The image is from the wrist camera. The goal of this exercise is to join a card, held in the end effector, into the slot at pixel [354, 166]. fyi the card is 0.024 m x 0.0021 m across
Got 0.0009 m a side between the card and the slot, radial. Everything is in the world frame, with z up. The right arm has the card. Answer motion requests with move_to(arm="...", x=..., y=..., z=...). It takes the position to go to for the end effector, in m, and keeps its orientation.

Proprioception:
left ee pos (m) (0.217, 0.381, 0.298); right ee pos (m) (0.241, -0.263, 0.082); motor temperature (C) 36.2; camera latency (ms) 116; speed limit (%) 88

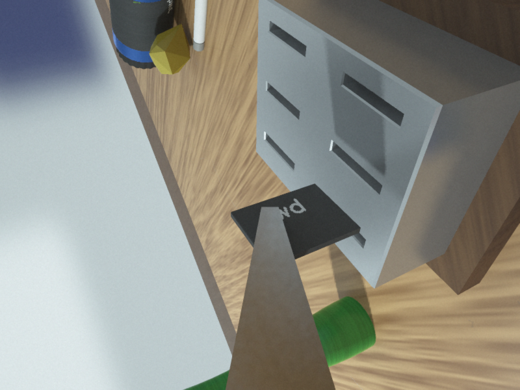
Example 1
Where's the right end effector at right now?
(0.241, -0.263, 0.082)
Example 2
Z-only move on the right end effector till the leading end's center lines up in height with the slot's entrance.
move_to(arm="right", x=0.241, y=-0.263, z=0.071)
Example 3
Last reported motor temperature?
36.2 C
